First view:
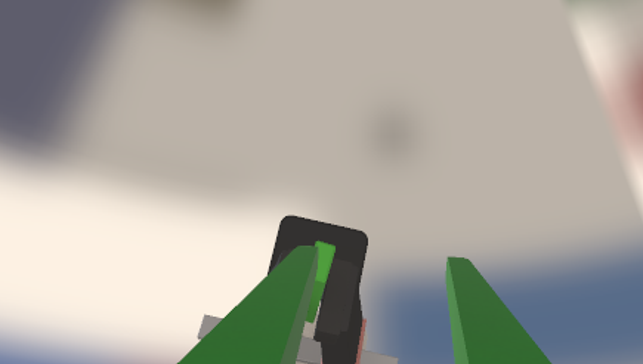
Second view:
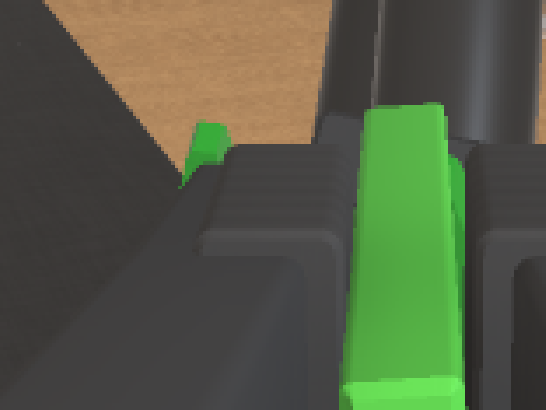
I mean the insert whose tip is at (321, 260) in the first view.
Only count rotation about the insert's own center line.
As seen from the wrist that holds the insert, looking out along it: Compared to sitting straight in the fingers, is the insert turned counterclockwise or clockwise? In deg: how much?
counterclockwise, 4 deg
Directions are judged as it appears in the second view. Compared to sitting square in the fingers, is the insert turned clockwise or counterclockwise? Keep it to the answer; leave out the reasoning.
counterclockwise
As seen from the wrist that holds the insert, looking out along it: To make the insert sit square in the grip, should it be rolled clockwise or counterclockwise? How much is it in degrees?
clockwise, 4 deg
